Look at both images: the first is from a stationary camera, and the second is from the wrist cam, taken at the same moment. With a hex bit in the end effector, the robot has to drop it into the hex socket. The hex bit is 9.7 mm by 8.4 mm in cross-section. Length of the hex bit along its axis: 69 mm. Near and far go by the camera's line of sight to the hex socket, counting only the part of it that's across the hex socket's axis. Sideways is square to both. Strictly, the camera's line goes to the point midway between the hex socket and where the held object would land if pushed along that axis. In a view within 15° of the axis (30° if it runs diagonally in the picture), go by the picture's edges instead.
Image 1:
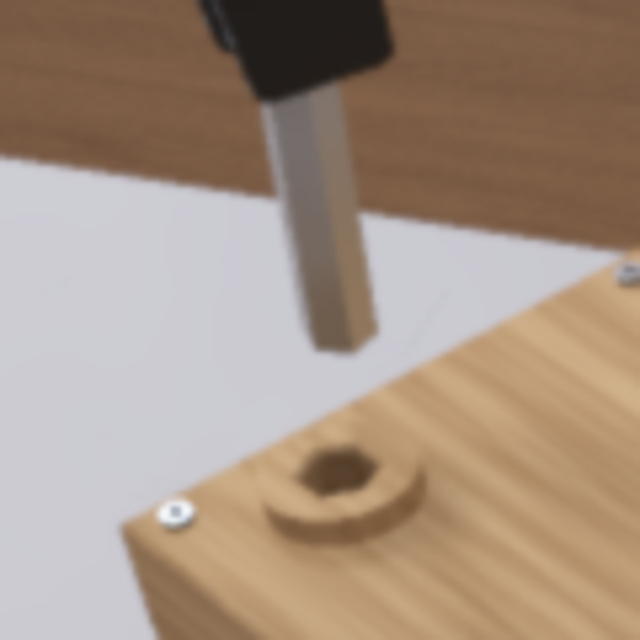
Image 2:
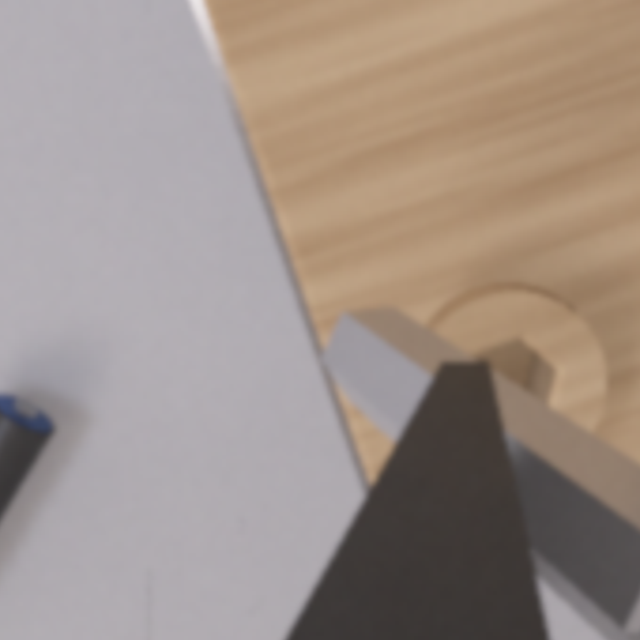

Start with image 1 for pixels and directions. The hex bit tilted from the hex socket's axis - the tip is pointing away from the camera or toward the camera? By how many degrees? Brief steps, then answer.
Tip at (341, 333)
30 mm back along its center line: (309, 150)
If it were straight, that would be at (282, 130)
The difference has a component of 21.7 px toward the camera
At about 4.6 px/mm, that's 21.7 / 4.6 = 4.7 mm
Its tail end leans asin(4.7 / 30) = 9° that way, so its tip points away from the camera
=> away, 9°
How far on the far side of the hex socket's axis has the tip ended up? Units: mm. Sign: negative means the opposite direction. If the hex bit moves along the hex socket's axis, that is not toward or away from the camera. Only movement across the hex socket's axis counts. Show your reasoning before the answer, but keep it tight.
Image 1: tip at (341, 333), hex socket at (338, 469)
Image 2: tip at (369, 351), hex socket at (510, 388)
Let g be the gap along the axis, d the offset away from image 1's camera, and s the offset to the right in image 1
s ≈ 5.0 mm
In image 1 it looks 16.1 mm out along the axis: 0.81 g + 0.58 d = 16.1
In image 2 it looks -10.1 mm out along the axis: 0.35 g - 0.59 d - 0.73 s = -10.1
Solving: g = 8.5 mm, d = 15.9 mm
=> 15.9
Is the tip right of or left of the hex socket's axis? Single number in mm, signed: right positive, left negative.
5.0
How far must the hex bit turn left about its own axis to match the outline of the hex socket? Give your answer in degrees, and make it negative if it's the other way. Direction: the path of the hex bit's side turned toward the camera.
-15
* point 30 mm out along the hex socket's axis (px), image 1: (279, 269)
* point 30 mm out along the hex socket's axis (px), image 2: (578, 494)
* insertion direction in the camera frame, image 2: [-0.15, -0.22, 0.96]
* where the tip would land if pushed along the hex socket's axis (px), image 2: (360, 328)
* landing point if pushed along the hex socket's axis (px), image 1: (356, 387)
